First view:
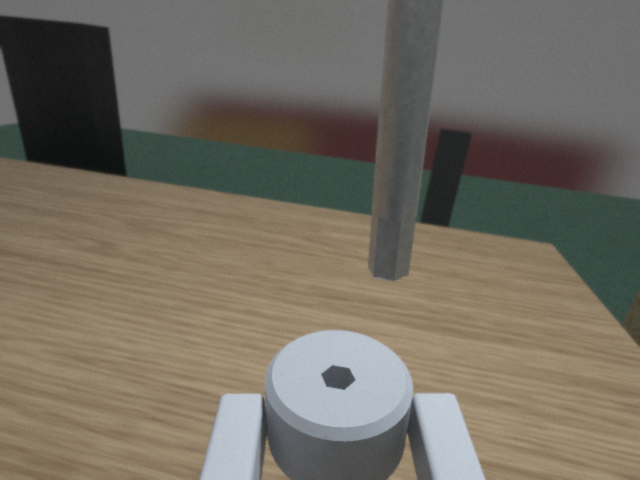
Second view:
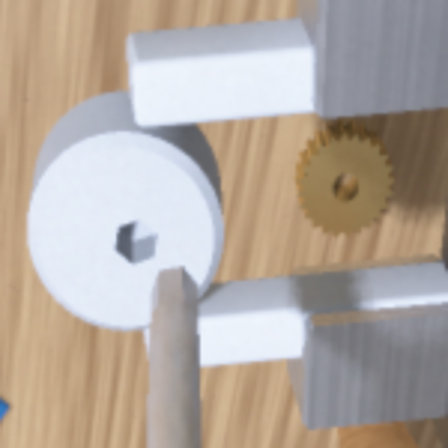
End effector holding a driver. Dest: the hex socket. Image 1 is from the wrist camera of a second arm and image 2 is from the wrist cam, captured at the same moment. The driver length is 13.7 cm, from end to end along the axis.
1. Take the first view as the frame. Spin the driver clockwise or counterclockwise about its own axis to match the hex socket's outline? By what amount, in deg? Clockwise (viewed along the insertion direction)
Counterclockwise, 10 deg

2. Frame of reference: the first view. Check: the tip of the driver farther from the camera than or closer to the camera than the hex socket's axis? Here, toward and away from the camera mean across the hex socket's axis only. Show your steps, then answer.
The first view: tip at (387, 272), hex socket at (338, 377)
The second view: tip at (174, 286), hex socket at (136, 242)
Let g be the gap along the axis, d the offset away from the first view's camera, and s the offset to the right in the first view
s ≈ 7.3 mm
In the first view it looks 16.0 mm out along the axis: 0.73 g + 0.68 d - 0.04 s = 16.0
In the second view it looks 5.4 mm across the axis (right is positive): -1.0 d + 0.05 s = 5.4
Solving: g = 27.0 mm, d = -5.0 mm
Answer: Closer

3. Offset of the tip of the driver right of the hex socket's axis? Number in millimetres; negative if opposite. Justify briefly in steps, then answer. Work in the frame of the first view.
Tip at (387, 272), hex socket at (338, 377)
Gap along the axis ≈ 27.1 mm
Pushed straight in, it lands at (374, 401)
Its miss has a component of 37.9 px right
Scale that way ≈ 5.22 px/mm
Offset = 37.9 / 5.22 = 7.3 mm
Answer: 7.3

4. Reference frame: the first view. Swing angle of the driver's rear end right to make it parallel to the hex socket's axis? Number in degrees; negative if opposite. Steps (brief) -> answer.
Tip at (387, 272)
30 mm back along its center line: (409, 63)
If it were straight, that would be at (409, 63)
The difference has a component of 0.0 px right
At about 8.06 px/mm, that's 0.0 / 8.06 = 0.0 mm
Its rear end leans asin(0.0 / 30) = 0° that way
Answer: 0

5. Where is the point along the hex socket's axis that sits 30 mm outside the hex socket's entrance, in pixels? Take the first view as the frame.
(345, 240)

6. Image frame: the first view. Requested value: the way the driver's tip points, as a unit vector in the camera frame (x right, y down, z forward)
[-0.02, 0.91, 0.40]

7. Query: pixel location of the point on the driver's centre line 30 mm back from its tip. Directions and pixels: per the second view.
(174, 406)

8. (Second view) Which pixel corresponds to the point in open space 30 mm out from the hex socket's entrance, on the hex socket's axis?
(133, 344)

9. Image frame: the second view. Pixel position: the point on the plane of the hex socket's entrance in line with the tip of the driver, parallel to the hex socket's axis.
(174, 196)
